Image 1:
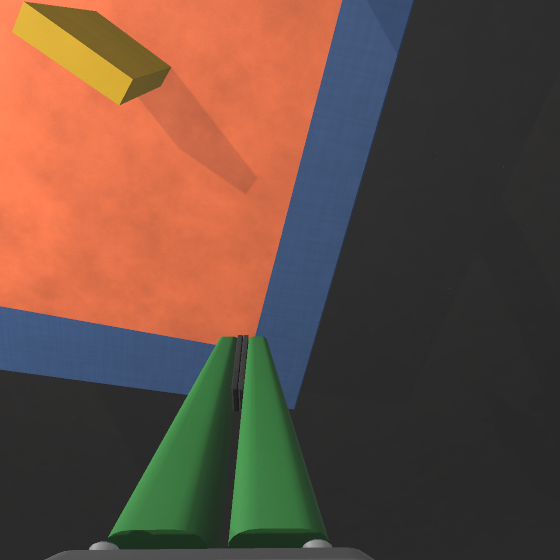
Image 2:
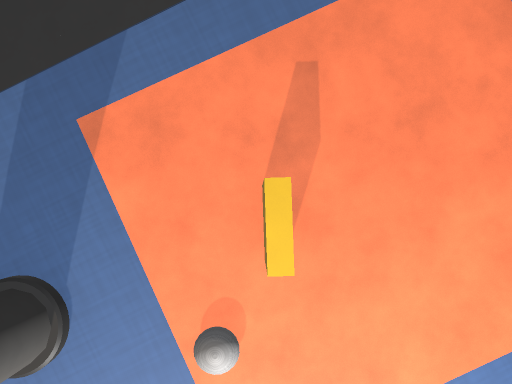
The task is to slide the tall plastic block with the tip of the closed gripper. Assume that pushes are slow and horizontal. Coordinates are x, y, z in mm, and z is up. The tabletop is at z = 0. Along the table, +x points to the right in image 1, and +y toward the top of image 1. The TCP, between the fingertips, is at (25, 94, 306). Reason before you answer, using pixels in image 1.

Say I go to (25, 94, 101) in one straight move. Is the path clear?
Path of the gripper's tip: (243, 345) to (259, 174)
Height above the table: 306 mm to 101 mm
Nothing is in the way.
Answer: Yes.
